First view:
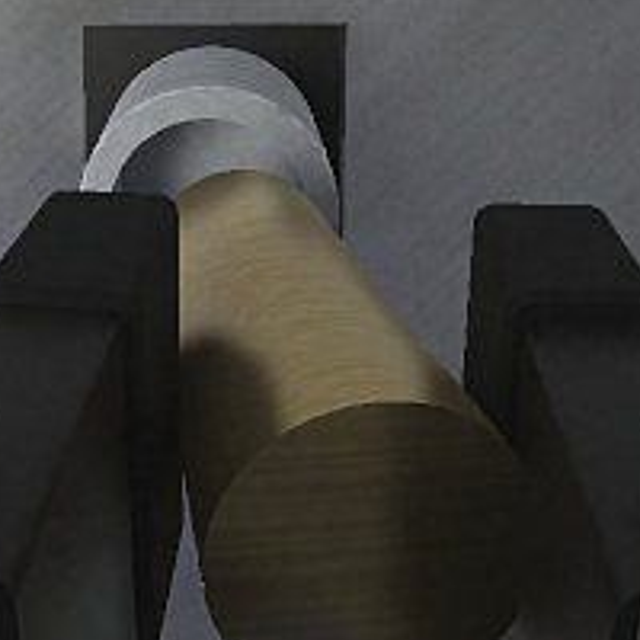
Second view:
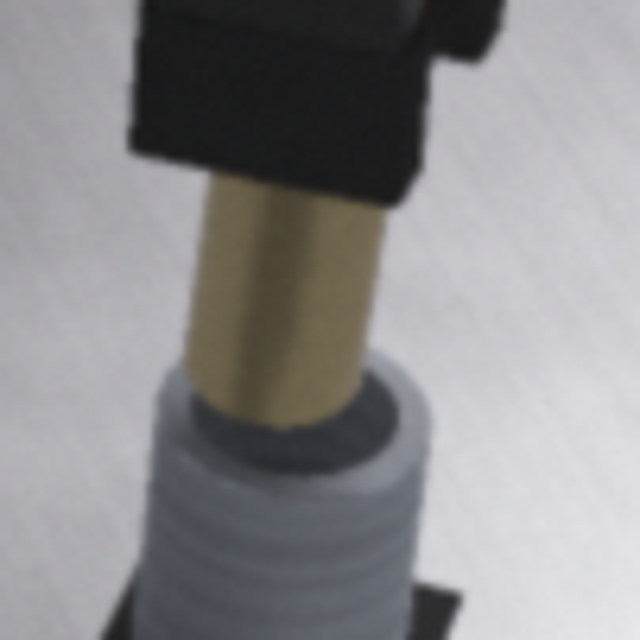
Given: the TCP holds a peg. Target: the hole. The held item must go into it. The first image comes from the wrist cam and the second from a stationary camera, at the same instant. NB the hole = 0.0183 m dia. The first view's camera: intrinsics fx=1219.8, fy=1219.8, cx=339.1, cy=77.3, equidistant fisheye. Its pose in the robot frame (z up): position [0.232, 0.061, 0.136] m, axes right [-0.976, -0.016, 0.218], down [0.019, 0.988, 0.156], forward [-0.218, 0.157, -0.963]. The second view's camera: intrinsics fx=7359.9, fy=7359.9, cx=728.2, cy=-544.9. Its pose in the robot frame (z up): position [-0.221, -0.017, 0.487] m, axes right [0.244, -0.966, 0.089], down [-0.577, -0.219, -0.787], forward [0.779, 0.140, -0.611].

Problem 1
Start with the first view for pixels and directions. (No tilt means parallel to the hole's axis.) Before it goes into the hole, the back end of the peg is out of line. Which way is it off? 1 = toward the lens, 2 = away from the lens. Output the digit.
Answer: 1
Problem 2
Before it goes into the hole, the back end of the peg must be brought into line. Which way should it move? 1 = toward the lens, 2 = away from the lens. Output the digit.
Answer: 2
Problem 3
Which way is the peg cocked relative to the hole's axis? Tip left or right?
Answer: Left
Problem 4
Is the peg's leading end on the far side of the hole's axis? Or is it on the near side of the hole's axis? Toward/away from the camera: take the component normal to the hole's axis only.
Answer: Far side
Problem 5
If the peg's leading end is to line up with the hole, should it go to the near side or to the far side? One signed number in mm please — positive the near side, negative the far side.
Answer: 2
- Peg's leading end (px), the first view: [240, 257]
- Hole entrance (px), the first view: [208, 216]
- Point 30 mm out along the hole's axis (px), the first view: [202, 334]
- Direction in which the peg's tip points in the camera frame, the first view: [-0.19, -0.11, 0.98]
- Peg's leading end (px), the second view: [272, 361]
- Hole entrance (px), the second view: [295, 409]
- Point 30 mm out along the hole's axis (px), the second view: [327, 130]
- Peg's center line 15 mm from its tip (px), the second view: [292, 234]
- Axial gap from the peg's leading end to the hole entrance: 7 mm
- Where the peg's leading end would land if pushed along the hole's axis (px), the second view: [265, 424]
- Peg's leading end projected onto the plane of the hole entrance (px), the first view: [239, 235]
